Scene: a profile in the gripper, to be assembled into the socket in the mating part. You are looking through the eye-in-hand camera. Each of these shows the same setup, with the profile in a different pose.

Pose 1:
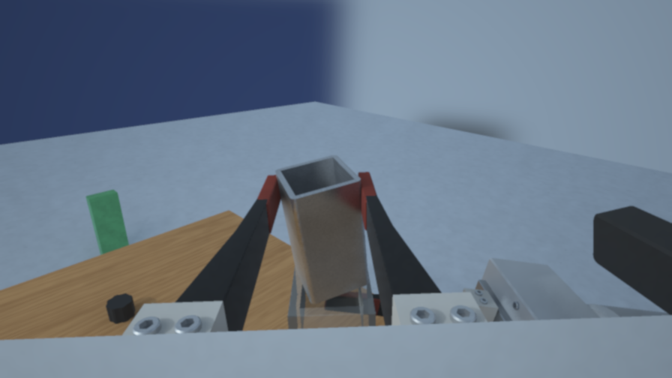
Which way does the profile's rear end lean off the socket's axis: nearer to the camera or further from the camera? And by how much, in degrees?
Nearer, 7°
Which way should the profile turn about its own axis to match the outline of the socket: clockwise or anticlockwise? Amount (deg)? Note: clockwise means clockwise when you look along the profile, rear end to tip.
Clockwise, 19°
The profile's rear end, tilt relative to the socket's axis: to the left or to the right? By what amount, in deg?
Left, 5°

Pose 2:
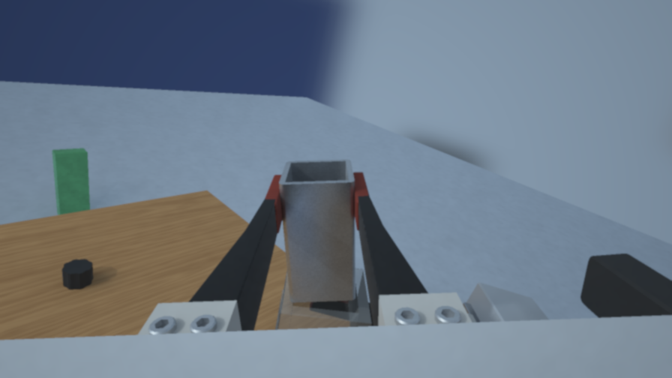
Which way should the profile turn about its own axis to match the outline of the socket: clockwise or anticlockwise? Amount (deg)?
0°
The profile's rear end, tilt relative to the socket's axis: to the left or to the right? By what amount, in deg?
Left, 11°

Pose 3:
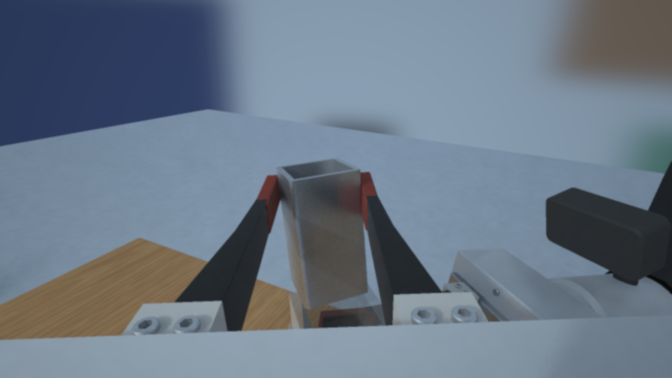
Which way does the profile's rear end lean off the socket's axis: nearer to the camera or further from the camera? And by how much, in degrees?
Further, 6°
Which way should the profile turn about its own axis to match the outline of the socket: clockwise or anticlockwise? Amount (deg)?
Clockwise, 2°
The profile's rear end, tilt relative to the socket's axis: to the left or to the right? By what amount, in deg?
Left, 3°

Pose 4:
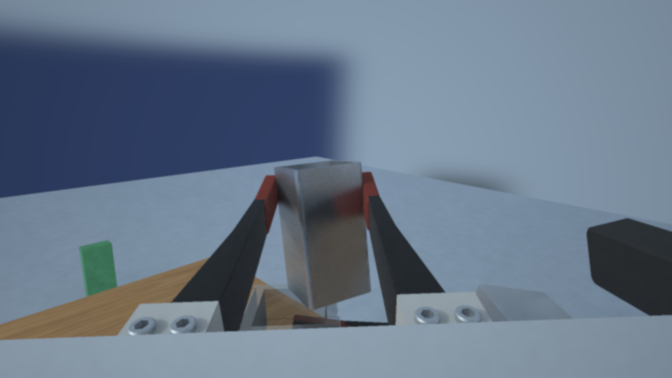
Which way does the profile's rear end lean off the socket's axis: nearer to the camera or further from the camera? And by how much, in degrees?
Further, 5°
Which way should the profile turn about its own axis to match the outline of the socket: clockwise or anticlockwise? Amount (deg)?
Clockwise, 26°
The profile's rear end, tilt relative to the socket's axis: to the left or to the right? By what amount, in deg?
Left, 3°

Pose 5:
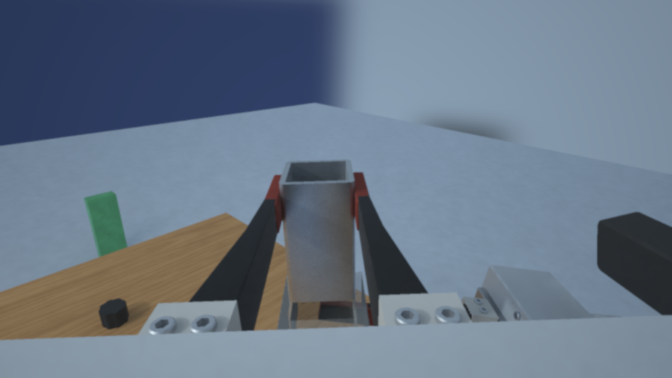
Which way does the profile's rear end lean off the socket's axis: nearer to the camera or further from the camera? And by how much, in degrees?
0°
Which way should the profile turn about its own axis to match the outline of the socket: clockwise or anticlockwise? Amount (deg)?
0°
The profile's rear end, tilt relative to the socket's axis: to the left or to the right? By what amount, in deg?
0°

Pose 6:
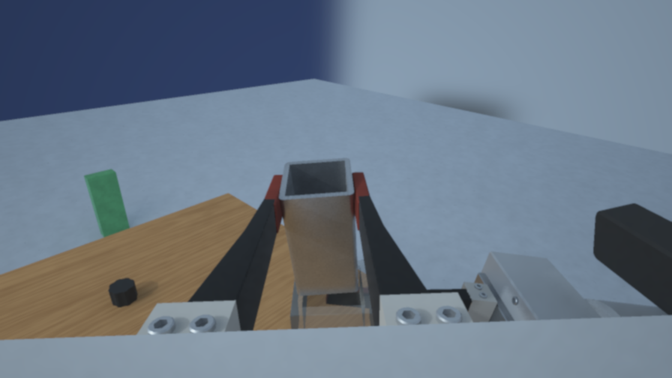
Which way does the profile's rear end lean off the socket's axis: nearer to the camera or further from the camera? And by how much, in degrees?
Nearer, 8°
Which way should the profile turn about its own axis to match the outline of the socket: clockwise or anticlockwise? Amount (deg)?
0°
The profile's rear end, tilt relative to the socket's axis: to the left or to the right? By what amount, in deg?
Left, 3°

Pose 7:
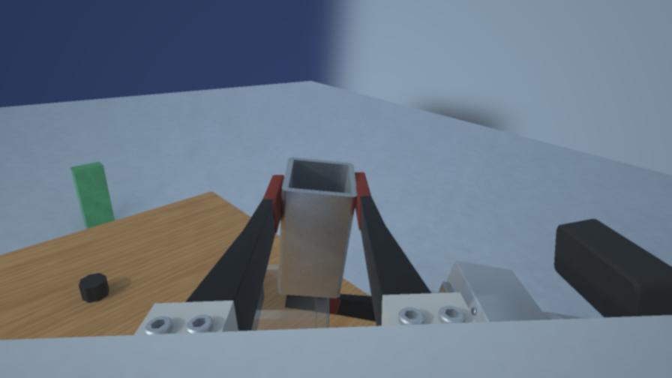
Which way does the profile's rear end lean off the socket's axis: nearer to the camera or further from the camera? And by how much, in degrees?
Nearer, 6°
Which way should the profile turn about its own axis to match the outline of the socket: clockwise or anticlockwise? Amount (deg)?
0°
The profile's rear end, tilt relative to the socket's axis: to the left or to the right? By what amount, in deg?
Right, 5°

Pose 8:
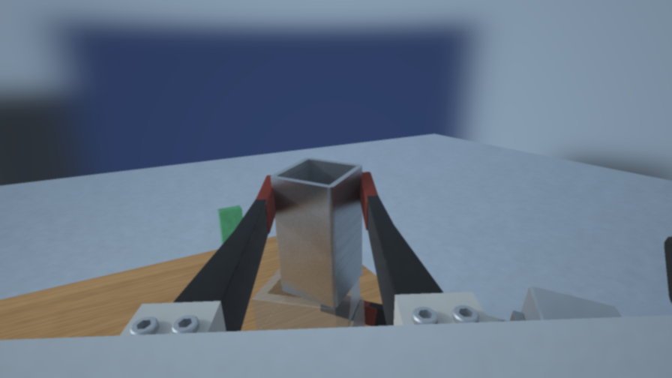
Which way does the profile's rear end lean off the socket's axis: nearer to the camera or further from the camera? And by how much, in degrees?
Nearer, 6°
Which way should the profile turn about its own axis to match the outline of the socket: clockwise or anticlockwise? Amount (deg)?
Anticlockwise, 11°
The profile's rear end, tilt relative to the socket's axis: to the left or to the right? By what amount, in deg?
Right, 2°
